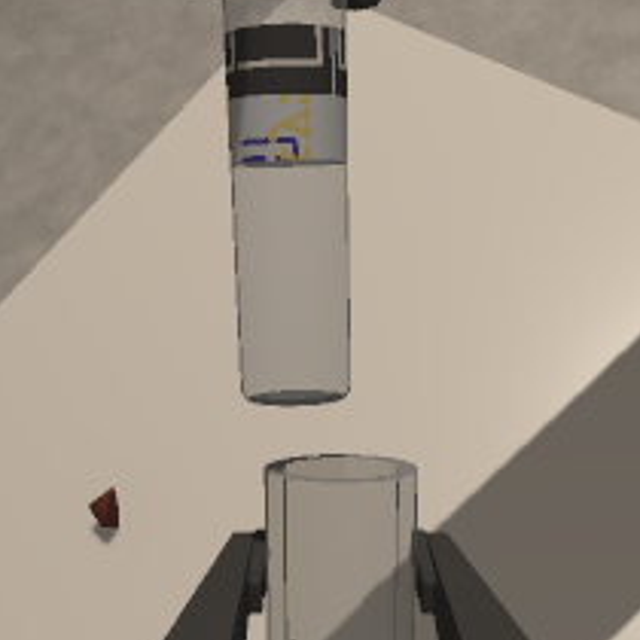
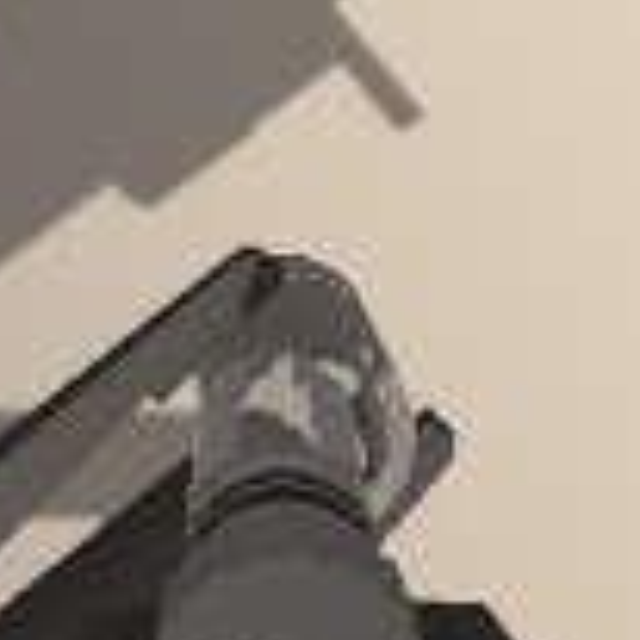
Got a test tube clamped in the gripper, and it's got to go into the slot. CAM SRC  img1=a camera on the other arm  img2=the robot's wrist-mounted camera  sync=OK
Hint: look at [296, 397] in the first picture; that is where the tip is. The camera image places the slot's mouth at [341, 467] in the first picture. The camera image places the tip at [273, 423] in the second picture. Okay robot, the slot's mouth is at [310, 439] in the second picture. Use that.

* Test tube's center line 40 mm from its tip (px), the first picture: [285, 52]
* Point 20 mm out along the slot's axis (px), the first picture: [341, 308]
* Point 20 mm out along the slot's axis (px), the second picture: [329, 505]
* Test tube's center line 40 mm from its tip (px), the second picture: [283, 586]
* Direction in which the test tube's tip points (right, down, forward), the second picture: [-0.01, -0.38, 0.93]
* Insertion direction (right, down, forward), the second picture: [-0.06, -0.36, 0.93]
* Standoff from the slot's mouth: 8.9 mm
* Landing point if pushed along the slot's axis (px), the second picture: [267, 397]
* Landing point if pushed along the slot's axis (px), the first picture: [296, 467]
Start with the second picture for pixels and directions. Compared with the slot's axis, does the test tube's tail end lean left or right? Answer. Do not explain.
Left
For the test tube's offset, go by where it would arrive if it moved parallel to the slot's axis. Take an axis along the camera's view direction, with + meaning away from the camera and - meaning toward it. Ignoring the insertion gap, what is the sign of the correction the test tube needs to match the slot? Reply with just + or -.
+
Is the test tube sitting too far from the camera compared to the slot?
No
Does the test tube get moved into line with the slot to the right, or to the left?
right
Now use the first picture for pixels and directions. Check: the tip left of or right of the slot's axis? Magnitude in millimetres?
Left, 5.7 mm
